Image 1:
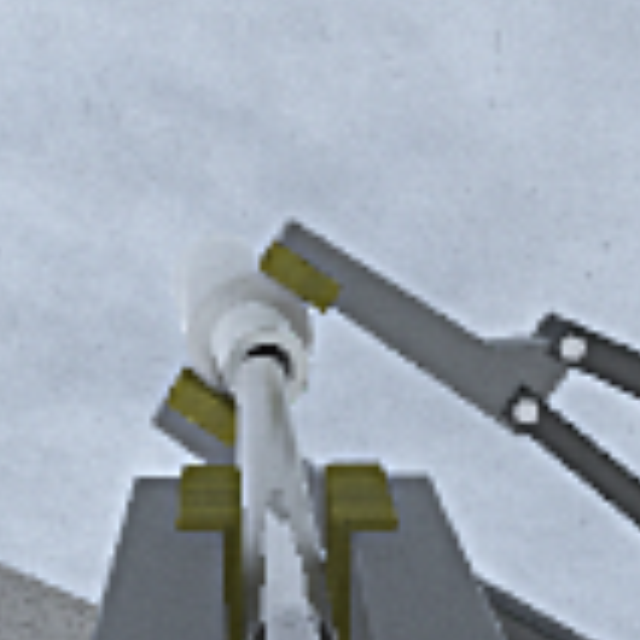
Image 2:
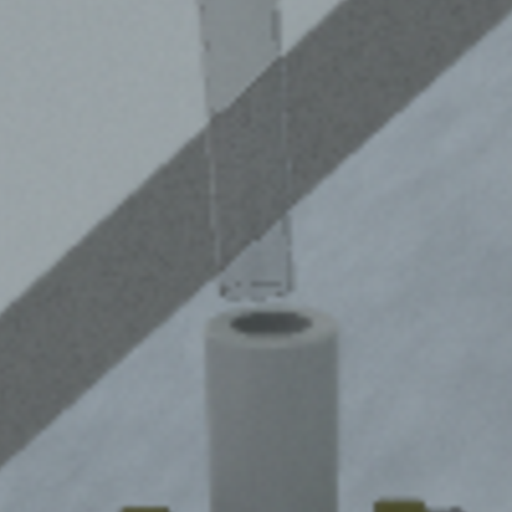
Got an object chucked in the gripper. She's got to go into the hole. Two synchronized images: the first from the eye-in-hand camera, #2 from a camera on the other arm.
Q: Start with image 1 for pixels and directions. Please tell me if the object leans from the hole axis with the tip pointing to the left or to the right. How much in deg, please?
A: 4° right
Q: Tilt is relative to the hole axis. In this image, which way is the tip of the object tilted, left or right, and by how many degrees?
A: Right, 4 degrees
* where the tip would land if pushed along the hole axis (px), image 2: (257, 322)
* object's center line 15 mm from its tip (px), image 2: (248, 153)
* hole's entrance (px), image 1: (267, 369)
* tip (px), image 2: (256, 290)
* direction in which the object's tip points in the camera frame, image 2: [0.07, 0.94, 0.33]
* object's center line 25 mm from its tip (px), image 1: (264, 407)
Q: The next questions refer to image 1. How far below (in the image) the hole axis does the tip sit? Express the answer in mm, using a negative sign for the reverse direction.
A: 1
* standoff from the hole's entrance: 4 mm
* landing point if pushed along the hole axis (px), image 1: (259, 374)
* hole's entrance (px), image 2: (271, 323)
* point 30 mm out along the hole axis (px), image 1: (284, 403)
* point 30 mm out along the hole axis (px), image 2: (266, 44)
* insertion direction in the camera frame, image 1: [-0.05, -0.17, 0.98]
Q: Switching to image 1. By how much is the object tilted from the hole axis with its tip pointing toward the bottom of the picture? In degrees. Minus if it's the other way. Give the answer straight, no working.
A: 0
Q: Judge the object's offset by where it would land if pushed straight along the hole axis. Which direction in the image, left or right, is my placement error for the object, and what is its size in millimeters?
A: Left, 1 mm
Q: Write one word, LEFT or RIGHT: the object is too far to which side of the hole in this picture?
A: LEFT
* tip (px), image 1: (261, 378)
